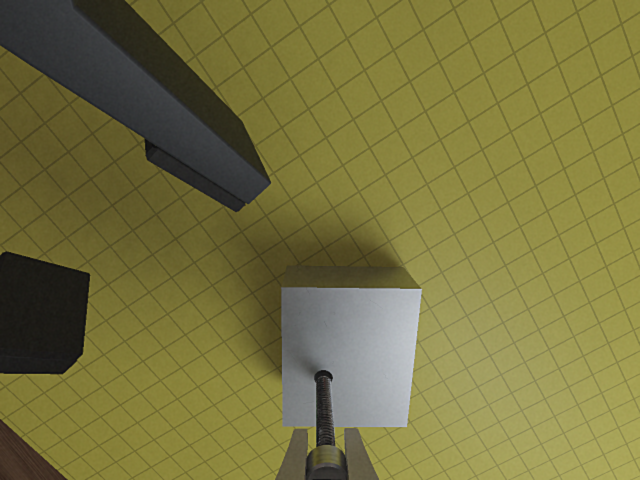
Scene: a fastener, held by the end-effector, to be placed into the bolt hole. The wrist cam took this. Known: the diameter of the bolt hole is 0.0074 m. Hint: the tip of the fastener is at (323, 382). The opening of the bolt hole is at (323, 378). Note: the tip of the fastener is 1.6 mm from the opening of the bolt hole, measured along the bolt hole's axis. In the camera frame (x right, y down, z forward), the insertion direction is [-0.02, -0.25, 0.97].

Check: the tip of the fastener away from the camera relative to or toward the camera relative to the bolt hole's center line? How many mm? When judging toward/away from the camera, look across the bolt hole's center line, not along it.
Away, 1 mm
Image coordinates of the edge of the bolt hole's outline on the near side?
(323, 369)
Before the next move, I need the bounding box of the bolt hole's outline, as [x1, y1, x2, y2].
[314, 369, 332, 386]
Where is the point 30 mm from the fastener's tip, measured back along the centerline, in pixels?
(325, 451)
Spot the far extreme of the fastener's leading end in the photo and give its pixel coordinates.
(323, 388)
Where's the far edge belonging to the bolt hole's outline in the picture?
(323, 386)
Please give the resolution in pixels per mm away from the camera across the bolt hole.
2.2
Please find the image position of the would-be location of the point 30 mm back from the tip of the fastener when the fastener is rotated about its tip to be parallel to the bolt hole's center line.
(326, 451)
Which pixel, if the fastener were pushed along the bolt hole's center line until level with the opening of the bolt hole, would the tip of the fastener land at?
(323, 379)
